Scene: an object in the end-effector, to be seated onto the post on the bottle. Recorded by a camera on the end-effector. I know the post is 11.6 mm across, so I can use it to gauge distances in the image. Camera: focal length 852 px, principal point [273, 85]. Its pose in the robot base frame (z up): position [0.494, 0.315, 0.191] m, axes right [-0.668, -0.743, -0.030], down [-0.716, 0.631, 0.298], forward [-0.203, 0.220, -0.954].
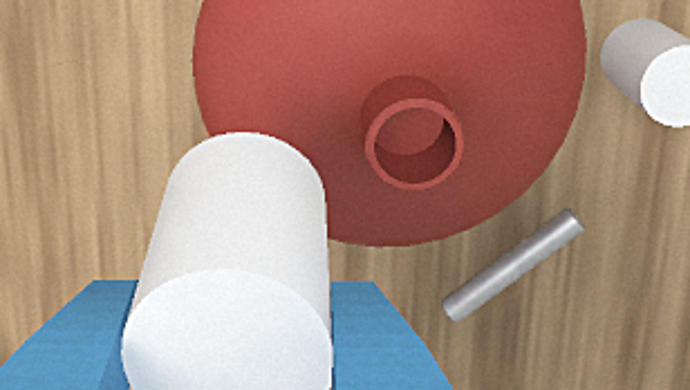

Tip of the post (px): [415, 146]
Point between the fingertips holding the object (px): [234, 303]
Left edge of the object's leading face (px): [166, 209]
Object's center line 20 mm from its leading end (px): [231, 323]
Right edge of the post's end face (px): [465, 141]
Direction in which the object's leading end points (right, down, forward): [0.03, -0.39, 0.92]
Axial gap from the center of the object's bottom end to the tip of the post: 9.9 mm
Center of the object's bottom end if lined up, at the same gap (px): [427, 180]
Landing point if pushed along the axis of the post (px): [250, 167]
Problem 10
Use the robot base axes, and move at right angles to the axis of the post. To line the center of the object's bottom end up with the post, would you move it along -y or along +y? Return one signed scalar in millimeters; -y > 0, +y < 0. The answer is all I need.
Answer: +16.3
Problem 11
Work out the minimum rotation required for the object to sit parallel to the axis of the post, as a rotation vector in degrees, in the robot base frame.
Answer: [4, 4, 0]
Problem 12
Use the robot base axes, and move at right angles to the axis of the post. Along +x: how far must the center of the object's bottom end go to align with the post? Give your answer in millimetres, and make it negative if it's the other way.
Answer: -10.7
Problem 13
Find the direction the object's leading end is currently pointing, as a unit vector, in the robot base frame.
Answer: [0.07, -0.06, -1.00]
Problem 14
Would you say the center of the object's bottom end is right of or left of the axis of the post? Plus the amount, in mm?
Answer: Left, 19.5 mm
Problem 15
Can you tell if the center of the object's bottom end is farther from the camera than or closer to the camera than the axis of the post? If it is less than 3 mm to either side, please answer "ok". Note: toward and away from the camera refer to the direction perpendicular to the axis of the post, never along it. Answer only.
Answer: ok
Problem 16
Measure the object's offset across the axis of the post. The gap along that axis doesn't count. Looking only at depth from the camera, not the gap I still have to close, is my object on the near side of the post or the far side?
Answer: It's on the far side.
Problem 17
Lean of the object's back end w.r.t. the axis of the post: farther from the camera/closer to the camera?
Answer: Farther
